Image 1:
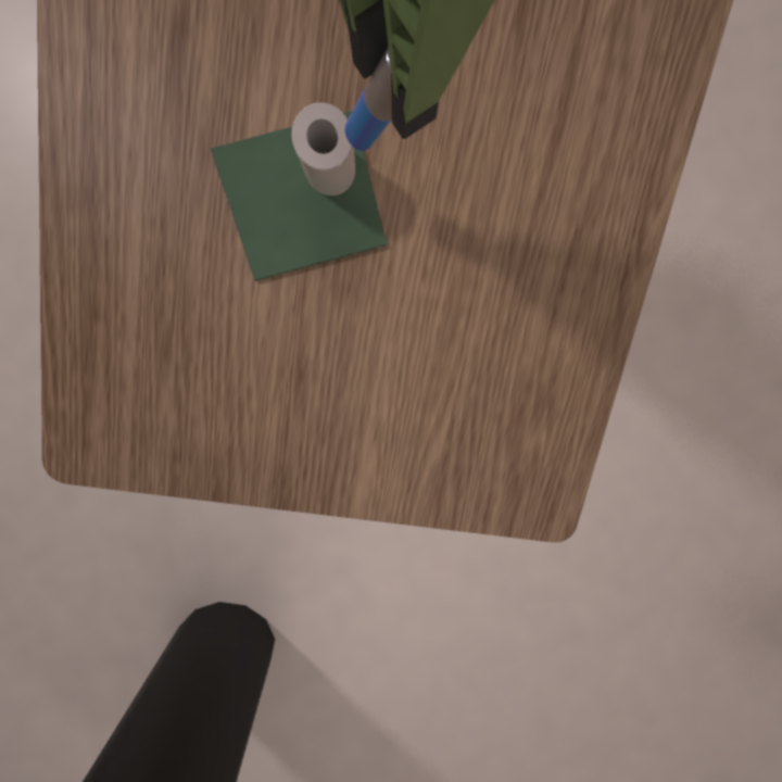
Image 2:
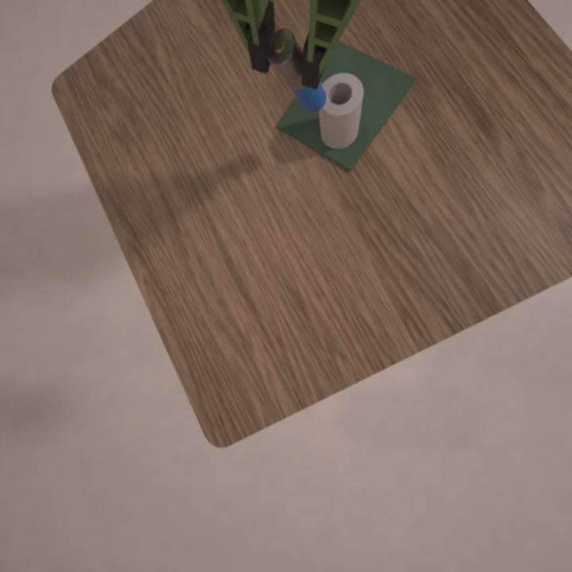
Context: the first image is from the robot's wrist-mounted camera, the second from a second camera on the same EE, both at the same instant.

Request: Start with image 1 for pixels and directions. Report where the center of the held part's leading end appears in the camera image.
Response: x=359, y=133
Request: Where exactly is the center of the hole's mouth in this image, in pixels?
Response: x=322, y=136
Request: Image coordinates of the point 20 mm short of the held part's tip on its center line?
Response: x=375, y=109
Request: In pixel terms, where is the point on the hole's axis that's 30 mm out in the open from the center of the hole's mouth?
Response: x=313, y=98
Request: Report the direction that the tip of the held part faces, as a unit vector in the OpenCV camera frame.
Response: [-0.39, -0.17, 0.90]
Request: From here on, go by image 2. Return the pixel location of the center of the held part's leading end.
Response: x=315, y=99
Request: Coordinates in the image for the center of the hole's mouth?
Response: x=340, y=93
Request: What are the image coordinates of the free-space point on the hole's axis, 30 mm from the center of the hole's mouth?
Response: x=341, y=49
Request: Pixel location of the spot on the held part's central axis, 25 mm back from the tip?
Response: x=300, y=77
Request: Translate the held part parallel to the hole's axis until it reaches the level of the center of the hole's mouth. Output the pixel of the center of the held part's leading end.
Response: x=316, y=110
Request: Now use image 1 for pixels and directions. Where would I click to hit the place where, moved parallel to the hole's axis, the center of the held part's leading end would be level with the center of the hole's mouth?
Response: x=360, y=143
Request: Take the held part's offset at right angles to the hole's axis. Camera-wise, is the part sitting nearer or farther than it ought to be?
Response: nearer
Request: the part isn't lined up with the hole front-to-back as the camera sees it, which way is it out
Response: forward, toward the camera
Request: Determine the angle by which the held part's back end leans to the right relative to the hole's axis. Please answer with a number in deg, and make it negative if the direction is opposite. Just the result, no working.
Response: 19
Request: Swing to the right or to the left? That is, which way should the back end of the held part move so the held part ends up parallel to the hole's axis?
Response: left
